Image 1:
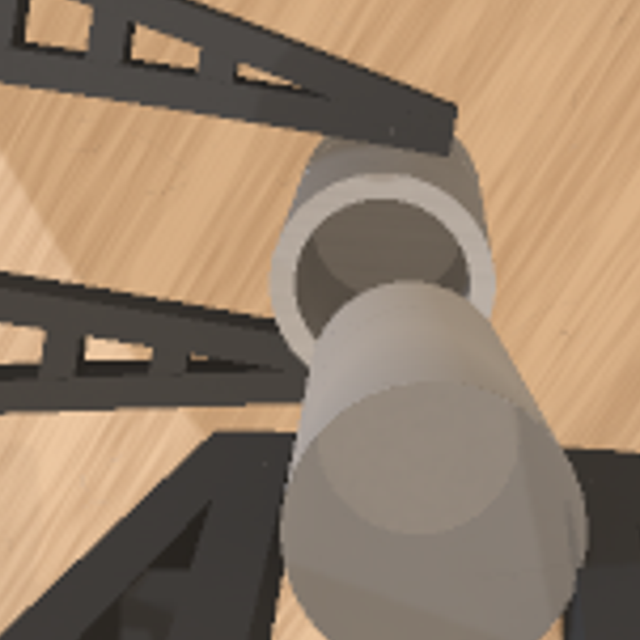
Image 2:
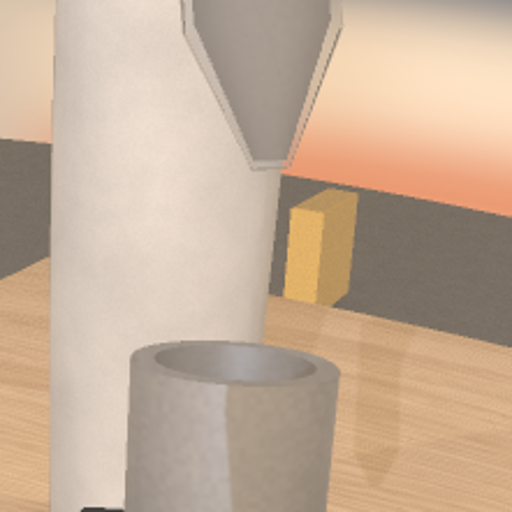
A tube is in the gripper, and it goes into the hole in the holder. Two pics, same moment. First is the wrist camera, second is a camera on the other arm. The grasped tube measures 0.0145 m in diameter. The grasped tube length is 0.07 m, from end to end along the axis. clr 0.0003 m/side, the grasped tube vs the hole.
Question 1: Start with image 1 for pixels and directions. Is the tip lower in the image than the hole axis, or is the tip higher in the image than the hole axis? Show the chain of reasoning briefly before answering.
Tip at (405, 359), hole at (382, 284)
Gap along the axis ≈ 18.1 mm
Pushed straight in, it lands at (407, 312)
Its miss has a component of 27.1 px down in the image
Scale that way ≈ 11.28 px/mm
Offset = 27.1 / 11.28 = 2.4 mm
So: lower

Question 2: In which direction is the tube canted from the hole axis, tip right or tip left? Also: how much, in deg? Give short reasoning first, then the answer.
Tip at (405, 359)
50 mm back along its center line: (422, 464)
If it were straight, that would be at (398, 560)
The difference has a component of 23.0 px right
At about 17.72 px/mm, that's 23.0 / 17.72 = 1.3 mm
Its back end leans asin(1.3 / 50) = 1° that way, so its tip points left
So: left, 1°

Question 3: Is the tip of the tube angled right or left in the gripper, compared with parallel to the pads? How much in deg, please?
left, 2°

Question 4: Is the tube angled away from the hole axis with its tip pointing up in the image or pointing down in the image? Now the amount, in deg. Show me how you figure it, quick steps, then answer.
Tip at (405, 359)
50 mm back along its center line: (422, 464)
If it were straight, that would be at (398, 560)
The difference has a component of 95.0 px up in the image
At about 16.92 px/mm, that's 95.0 / 16.92 = 5.6 mm
Its back end leans asin(5.6 / 50) = 6° that way, so its tip points down in the image
So: down, 6°
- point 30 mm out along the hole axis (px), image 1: (374, 364)
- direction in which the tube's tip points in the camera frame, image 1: [0.02, -0.27, 0.96]
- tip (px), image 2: (270, 168)
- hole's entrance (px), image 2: (235, 361)
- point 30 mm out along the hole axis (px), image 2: (256, 39)
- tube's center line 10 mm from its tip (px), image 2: (264, 62)
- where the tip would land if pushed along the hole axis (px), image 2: (256, 357)

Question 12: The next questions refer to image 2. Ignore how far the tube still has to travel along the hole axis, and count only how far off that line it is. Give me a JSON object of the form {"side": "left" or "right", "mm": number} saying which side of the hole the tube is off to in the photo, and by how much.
{"side": "right", "mm": 2.0}

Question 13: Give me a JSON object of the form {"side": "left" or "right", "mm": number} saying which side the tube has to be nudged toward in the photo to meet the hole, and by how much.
{"side": "left", "mm": 2.0}
